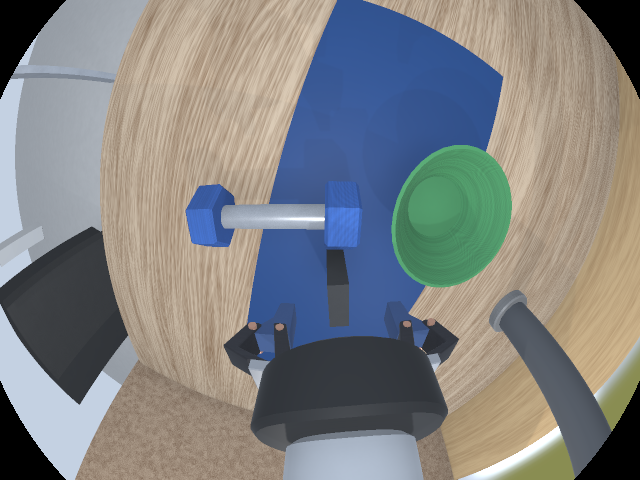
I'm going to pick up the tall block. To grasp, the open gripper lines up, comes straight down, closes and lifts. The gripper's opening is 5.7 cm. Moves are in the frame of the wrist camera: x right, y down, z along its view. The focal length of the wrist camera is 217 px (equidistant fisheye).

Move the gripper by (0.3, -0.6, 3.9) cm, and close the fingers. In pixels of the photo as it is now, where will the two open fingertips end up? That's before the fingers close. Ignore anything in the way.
(304, 289) and (375, 288)

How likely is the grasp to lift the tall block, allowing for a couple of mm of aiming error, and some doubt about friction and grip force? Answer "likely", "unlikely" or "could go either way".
unlikely
